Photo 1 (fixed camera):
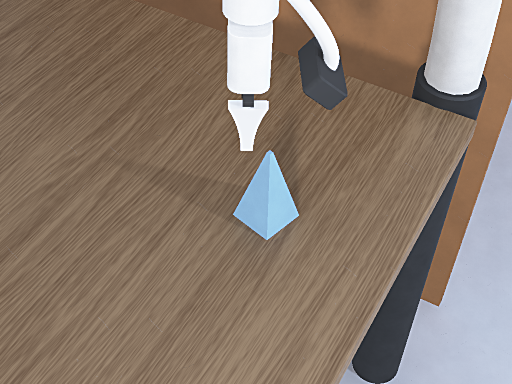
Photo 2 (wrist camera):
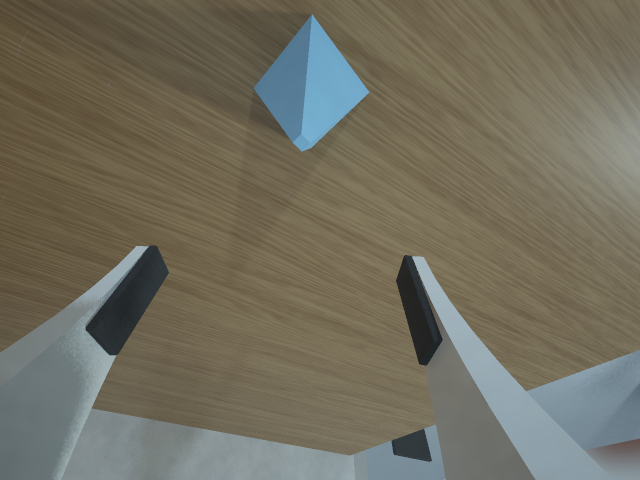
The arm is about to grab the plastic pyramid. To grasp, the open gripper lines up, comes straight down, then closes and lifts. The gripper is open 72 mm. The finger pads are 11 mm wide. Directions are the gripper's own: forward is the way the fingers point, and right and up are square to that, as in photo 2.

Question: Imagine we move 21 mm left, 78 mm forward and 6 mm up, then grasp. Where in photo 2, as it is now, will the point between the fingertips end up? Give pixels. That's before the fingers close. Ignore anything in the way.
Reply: [260, 147]

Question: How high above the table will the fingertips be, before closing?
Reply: 52 mm

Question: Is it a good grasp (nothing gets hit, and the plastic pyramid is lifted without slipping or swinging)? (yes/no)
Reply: no

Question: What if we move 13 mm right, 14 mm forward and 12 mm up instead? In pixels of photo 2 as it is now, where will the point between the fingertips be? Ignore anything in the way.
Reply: [327, 208]

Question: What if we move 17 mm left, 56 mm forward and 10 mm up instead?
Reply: [258, 158]
